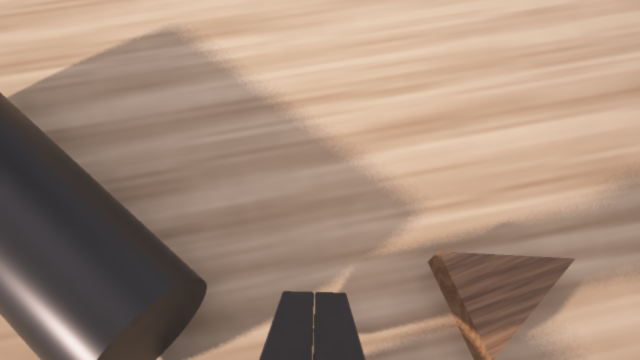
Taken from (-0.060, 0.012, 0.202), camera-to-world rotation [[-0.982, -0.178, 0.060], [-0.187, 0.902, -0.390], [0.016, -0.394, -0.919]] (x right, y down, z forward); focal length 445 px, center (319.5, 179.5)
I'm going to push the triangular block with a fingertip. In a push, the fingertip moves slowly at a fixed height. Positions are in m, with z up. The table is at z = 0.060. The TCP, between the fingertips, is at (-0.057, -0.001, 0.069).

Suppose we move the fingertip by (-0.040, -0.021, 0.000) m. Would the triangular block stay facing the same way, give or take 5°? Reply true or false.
false

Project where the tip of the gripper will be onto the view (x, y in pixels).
(456, 273)

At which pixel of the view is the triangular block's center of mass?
(493, 292)

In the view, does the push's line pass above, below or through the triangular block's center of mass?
Above it
